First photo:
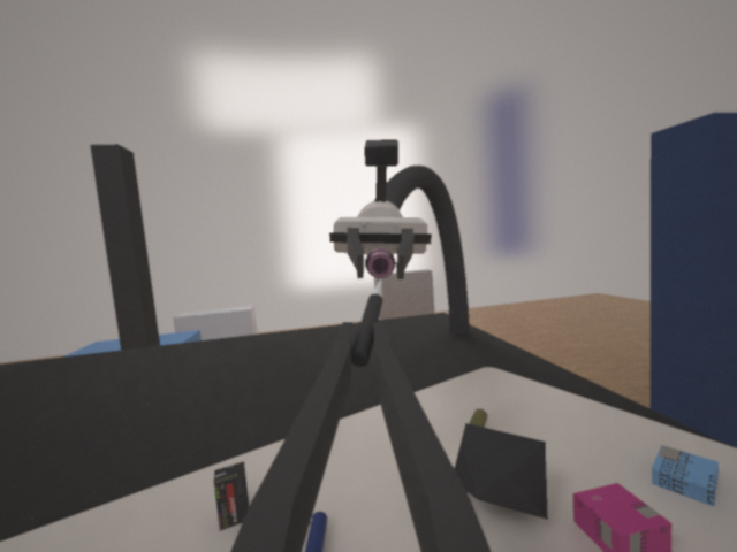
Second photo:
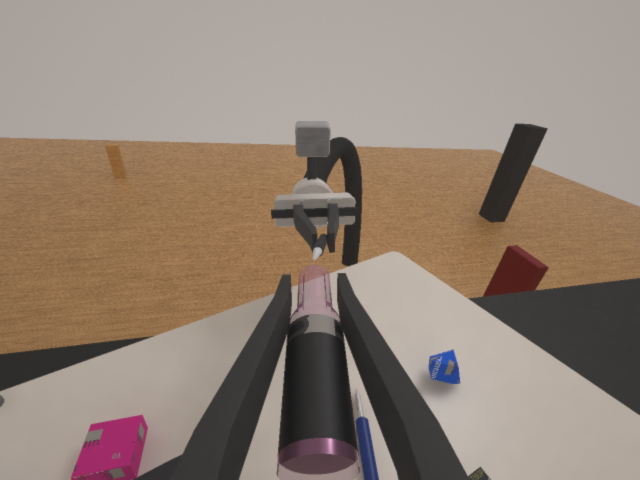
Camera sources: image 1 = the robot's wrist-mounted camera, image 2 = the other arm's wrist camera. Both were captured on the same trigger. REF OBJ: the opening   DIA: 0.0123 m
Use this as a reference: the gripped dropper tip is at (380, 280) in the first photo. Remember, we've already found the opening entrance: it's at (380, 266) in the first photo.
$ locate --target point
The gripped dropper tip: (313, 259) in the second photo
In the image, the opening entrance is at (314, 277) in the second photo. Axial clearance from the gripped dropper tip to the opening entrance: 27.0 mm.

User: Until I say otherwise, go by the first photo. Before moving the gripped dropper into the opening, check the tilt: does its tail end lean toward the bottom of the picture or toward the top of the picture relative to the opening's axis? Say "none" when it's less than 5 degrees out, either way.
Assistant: down
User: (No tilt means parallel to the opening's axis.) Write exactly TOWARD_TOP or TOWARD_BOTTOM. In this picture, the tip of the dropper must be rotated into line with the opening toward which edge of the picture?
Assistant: TOWARD_BOTTOM
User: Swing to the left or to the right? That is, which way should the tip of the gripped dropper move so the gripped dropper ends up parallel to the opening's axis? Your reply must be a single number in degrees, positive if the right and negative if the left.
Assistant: -7
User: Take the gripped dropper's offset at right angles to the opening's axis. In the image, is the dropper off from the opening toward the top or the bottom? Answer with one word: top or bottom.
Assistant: bottom
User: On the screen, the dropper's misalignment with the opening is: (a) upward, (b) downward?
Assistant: (b) downward
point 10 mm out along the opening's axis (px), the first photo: (380, 266)
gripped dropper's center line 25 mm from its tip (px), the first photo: (375, 300)
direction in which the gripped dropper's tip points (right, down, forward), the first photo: [0.16, -0.44, 0.89]
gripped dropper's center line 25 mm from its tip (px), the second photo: (317, 251)
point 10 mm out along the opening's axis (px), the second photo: (313, 266)
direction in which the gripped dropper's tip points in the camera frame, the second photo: [-0.10, 0.19, -0.98]
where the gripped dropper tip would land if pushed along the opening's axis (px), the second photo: (314, 287)
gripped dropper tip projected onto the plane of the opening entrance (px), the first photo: (380, 276)
